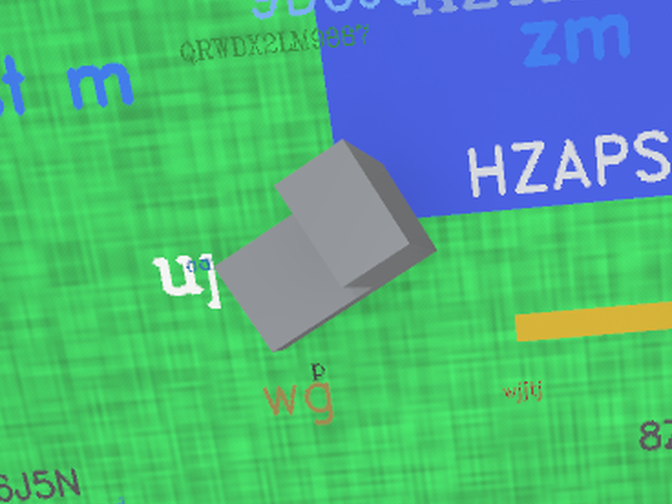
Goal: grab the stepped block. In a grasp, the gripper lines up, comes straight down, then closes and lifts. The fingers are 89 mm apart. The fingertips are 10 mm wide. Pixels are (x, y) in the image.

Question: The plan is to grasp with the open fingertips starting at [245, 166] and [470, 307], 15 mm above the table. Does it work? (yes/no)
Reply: yes
